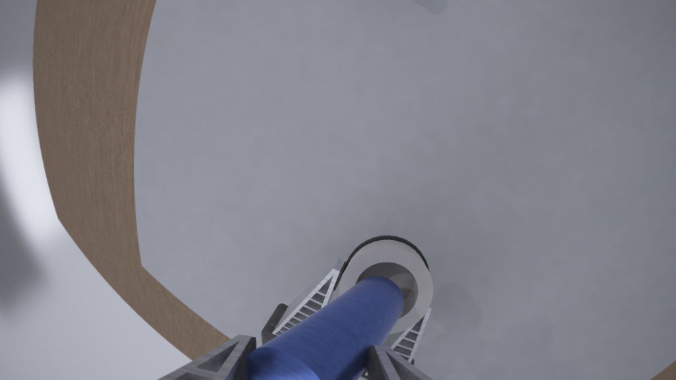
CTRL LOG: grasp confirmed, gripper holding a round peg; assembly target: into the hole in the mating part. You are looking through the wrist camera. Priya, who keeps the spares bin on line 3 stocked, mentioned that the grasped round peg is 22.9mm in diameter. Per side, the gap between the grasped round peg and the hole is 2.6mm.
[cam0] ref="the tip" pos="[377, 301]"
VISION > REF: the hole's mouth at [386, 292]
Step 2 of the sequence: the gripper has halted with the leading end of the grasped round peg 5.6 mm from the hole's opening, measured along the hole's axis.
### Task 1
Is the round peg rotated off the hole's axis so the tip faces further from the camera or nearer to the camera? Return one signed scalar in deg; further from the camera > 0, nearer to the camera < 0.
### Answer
1.0

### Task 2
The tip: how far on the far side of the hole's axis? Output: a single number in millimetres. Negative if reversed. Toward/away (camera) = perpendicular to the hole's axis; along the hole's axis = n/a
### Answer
2

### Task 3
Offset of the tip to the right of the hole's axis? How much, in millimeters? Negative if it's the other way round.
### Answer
-3

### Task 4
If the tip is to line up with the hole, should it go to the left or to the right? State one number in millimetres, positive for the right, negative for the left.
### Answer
3

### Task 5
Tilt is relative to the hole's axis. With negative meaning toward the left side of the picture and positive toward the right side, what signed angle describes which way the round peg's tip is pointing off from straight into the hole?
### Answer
+15.2°

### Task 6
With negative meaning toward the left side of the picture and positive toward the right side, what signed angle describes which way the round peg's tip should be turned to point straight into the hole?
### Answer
-15.2°
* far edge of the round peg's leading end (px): [375, 325]
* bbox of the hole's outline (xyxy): [354, 262, 418, 321]
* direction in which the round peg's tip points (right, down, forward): [0.42, 0.04, 0.91]
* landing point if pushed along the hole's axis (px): [377, 297]
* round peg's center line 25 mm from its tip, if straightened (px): [374, 327]
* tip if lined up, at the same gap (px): [386, 297]
